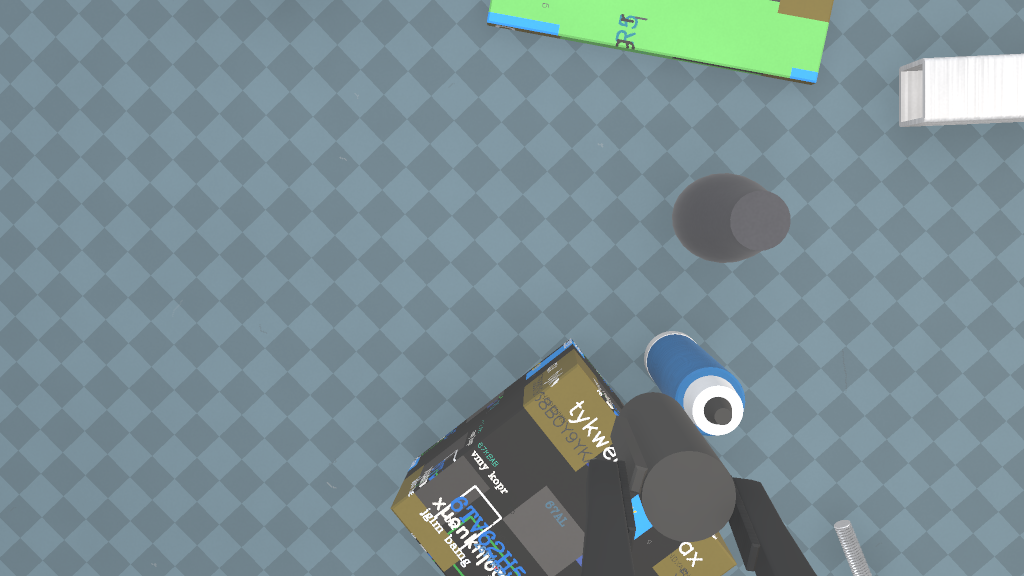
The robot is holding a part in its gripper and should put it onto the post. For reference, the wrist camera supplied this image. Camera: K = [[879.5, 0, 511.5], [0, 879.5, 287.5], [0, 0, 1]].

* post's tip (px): (723, 416)
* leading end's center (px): (652, 426)
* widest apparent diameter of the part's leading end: 71 px
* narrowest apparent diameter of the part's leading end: 69 px
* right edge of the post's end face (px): (731, 416)
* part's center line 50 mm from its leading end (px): (686, 491)
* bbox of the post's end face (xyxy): [714, 408, 731, 425]
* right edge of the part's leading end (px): (688, 427)
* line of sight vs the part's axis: 16 degrees
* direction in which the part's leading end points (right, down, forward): [0.03, -0.09, 1.00]
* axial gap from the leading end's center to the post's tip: 3 mm
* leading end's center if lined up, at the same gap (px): (725, 419)
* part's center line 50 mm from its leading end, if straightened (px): (686, 491)

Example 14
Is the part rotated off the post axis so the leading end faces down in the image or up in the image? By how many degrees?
0 degrees

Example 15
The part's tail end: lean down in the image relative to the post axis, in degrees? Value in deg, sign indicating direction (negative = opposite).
0

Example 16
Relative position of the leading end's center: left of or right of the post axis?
left

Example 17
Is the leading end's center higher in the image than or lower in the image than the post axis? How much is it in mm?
lower, 2 mm
